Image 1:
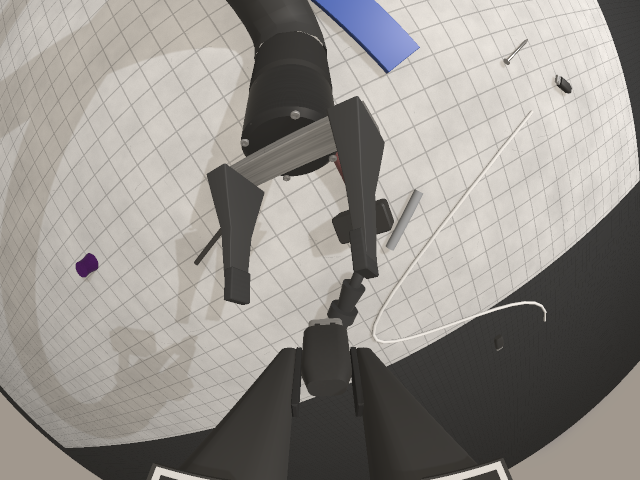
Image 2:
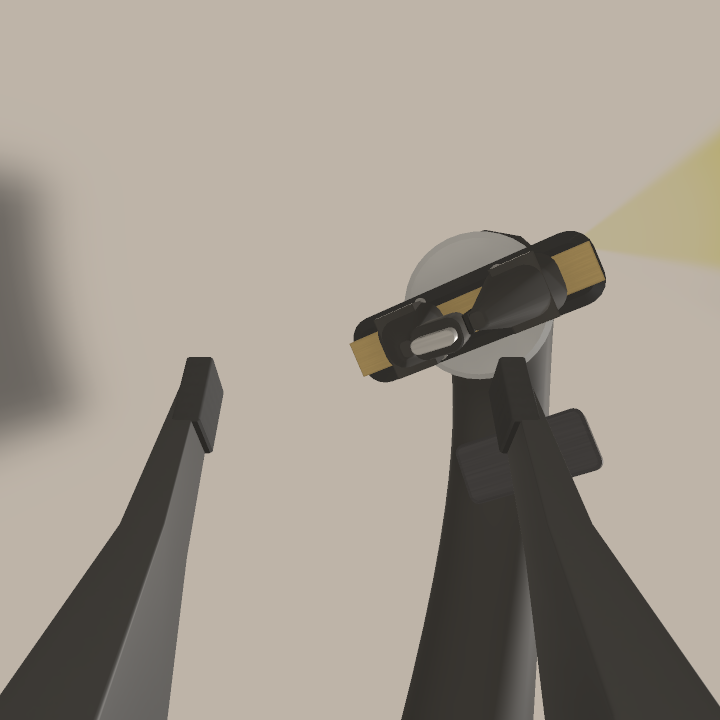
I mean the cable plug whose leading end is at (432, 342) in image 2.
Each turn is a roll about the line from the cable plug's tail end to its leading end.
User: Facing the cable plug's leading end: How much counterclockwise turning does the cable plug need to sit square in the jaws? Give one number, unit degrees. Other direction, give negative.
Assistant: 5
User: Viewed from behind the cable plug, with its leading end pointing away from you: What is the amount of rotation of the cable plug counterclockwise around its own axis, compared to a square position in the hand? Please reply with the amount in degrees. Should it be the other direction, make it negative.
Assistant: 5
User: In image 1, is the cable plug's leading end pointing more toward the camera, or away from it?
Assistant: Away
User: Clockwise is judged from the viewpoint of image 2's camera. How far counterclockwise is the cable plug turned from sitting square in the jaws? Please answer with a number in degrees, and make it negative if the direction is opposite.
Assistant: -5
